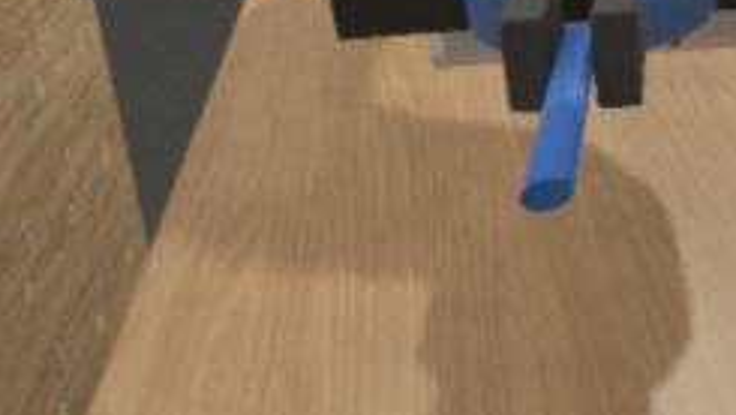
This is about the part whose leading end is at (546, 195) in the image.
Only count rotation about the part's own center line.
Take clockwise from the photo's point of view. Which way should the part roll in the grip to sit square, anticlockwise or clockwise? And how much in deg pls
Clockwise, 19°
